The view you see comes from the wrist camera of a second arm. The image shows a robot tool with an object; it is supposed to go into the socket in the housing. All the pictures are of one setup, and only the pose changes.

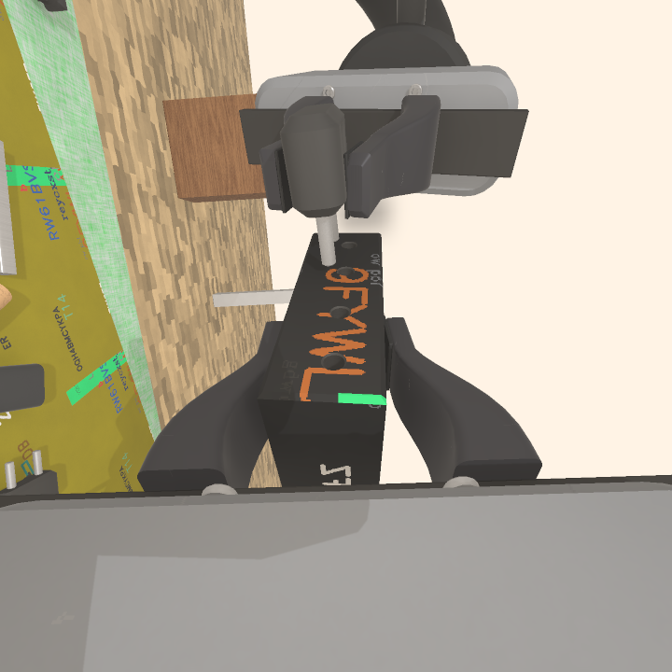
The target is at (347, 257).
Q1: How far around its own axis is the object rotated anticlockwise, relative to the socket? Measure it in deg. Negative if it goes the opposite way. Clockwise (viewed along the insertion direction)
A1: 2.0
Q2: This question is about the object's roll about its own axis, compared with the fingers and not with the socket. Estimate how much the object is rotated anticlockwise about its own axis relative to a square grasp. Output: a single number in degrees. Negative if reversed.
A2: 15.7
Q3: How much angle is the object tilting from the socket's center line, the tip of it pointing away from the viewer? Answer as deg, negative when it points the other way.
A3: -2.8
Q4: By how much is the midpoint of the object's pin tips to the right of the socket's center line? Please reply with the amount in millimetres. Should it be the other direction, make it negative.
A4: -5.5

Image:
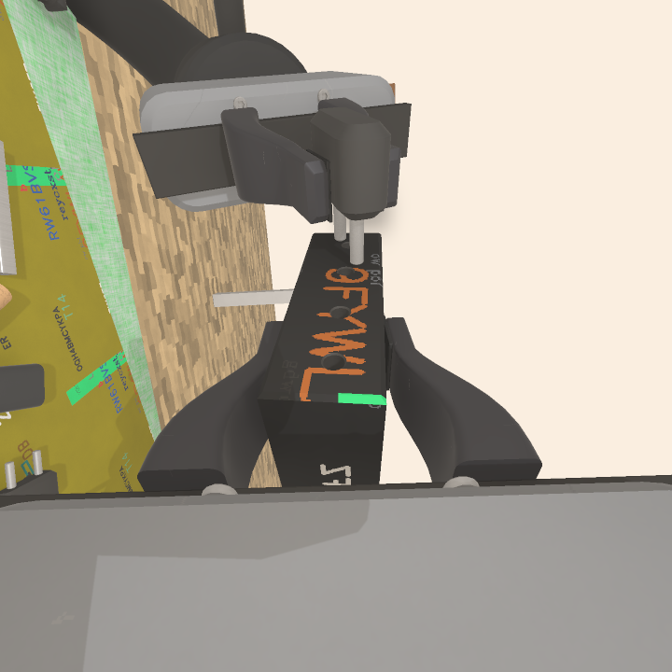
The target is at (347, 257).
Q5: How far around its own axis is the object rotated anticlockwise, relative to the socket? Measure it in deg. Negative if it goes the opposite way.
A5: 20.7
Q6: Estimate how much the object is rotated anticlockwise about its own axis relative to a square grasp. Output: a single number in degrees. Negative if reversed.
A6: -8.7
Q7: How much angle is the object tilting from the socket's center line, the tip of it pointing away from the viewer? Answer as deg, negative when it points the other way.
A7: 0.0
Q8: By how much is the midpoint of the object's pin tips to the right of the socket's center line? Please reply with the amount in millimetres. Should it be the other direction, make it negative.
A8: 0.2

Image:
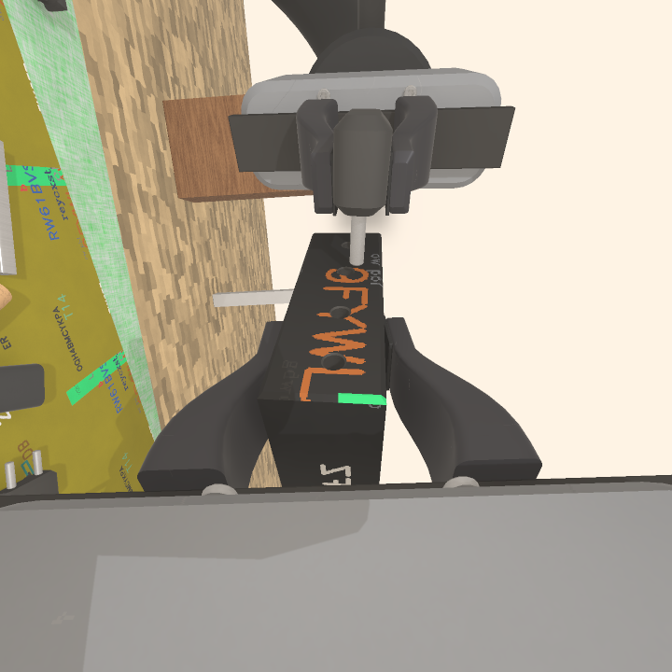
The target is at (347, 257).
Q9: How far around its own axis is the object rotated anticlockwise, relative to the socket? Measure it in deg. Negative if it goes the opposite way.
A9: 0.0
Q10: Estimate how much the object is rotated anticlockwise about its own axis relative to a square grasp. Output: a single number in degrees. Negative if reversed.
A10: 0.1
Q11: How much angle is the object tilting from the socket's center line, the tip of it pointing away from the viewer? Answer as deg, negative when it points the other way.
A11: -4.2
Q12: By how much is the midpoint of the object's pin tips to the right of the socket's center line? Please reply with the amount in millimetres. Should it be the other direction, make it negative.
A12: 3.4

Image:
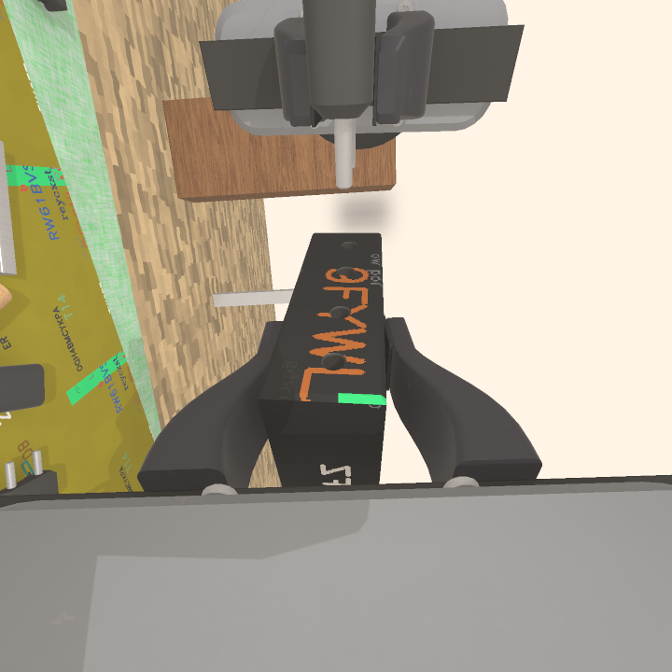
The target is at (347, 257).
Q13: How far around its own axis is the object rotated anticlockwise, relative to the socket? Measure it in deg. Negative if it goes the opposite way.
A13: 0.0
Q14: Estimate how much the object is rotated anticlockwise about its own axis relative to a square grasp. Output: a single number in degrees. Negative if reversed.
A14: 0.0
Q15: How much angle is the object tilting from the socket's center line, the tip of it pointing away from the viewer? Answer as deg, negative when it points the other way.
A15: 0.0
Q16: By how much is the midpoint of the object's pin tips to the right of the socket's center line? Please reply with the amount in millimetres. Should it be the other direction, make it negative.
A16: 0.0

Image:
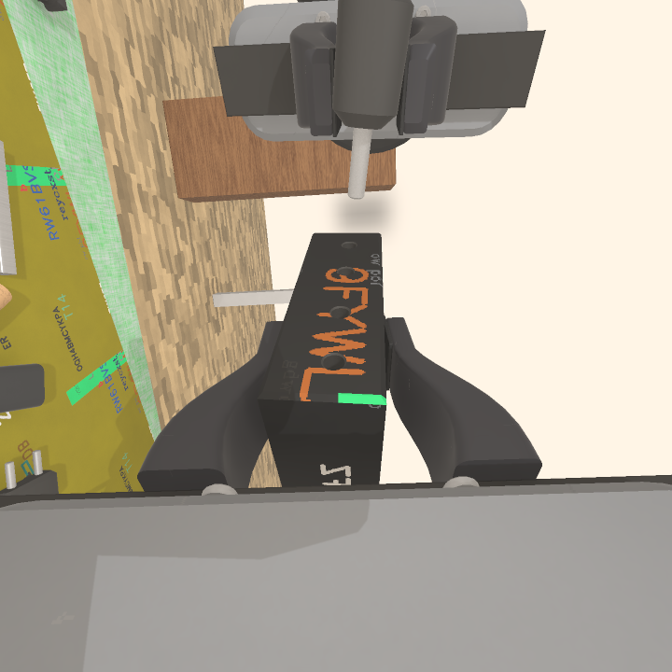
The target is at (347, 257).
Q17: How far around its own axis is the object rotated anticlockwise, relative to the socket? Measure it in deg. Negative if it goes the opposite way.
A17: 0.0
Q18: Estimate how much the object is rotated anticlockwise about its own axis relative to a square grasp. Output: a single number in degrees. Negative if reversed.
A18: 0.1
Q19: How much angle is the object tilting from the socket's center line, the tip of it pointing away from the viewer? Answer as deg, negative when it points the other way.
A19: -1.0
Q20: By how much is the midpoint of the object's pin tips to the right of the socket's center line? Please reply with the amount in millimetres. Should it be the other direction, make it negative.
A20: 3.1

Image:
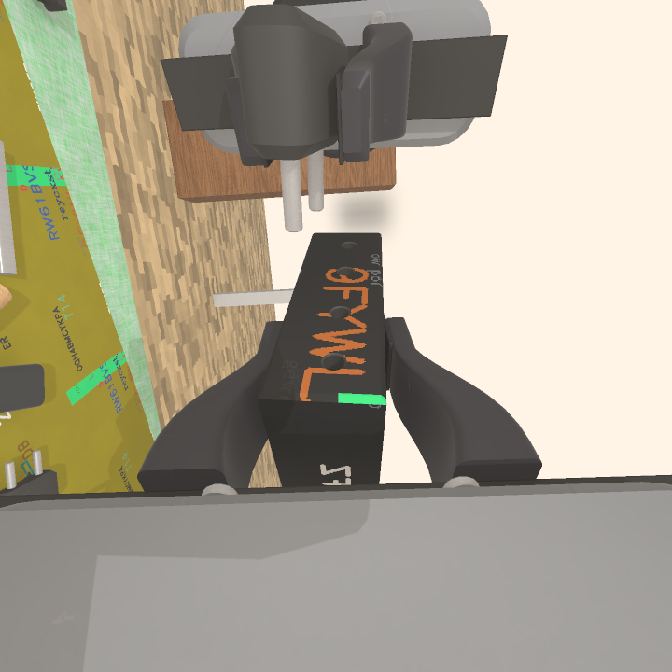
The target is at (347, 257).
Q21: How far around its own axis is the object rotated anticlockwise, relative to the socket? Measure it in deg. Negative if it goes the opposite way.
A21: -9.1
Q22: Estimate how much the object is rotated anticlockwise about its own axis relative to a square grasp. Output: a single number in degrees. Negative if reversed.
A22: -8.9
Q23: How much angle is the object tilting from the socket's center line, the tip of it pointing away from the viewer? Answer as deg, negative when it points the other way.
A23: -4.5
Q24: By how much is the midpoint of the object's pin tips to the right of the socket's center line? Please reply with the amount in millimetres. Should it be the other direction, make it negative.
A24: -11.9

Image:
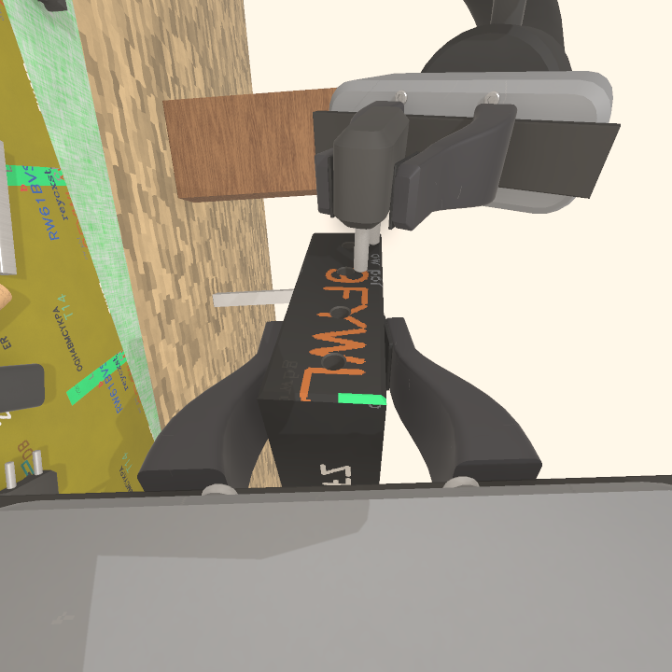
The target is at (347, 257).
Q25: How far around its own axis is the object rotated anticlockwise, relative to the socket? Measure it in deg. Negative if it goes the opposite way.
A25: -11.5
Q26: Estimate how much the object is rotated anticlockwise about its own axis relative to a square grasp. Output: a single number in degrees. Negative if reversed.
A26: 15.4
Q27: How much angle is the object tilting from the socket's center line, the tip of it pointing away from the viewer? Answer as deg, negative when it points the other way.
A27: 2.2
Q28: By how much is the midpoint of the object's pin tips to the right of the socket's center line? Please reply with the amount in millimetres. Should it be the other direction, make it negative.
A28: 6.5

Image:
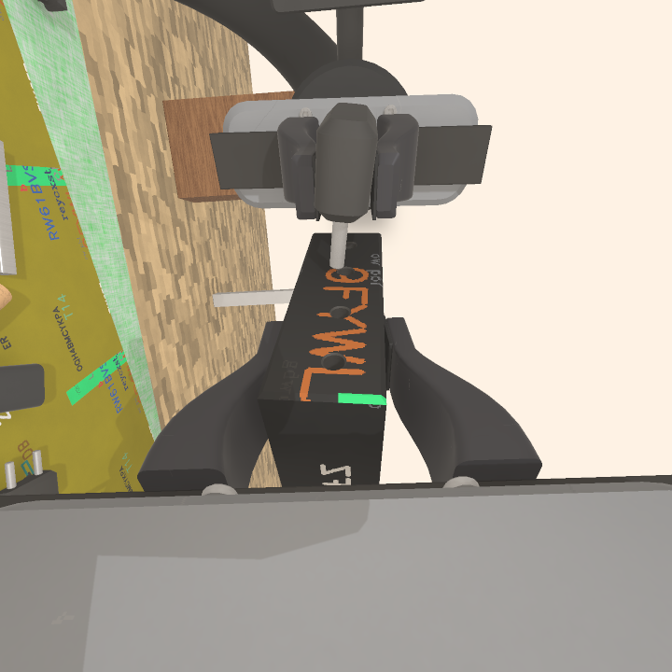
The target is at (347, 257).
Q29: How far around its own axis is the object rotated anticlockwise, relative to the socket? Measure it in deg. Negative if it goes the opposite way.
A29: 1.1
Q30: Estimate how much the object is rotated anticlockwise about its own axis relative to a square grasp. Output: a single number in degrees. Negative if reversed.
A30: -1.7
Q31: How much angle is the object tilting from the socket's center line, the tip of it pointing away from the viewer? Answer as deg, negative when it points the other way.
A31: 0.0
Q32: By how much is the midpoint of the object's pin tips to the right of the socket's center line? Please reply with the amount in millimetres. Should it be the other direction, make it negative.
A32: -3.0
